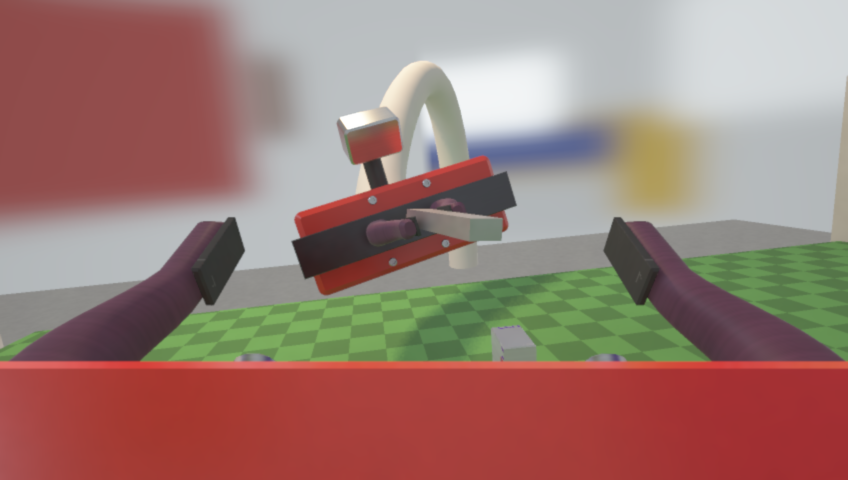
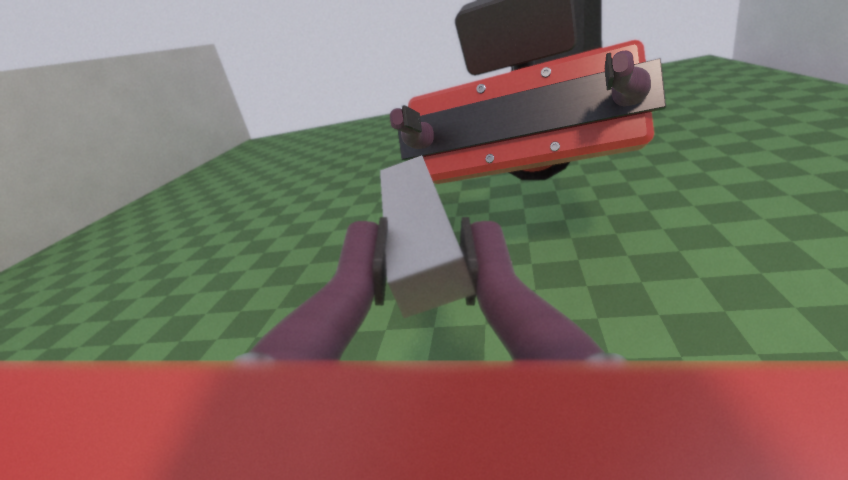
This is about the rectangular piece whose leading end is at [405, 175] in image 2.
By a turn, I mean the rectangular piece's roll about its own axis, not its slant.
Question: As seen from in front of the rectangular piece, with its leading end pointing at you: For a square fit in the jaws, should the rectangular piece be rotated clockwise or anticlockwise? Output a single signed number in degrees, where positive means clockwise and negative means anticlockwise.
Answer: -19
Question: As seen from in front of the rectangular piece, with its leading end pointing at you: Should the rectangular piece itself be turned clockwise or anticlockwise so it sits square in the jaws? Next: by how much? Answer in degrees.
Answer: Anticlockwise, 19°
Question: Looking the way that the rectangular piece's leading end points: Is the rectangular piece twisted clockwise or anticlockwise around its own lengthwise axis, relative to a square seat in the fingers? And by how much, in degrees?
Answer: Anticlockwise, 19°
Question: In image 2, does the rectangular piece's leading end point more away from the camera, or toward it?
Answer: Away
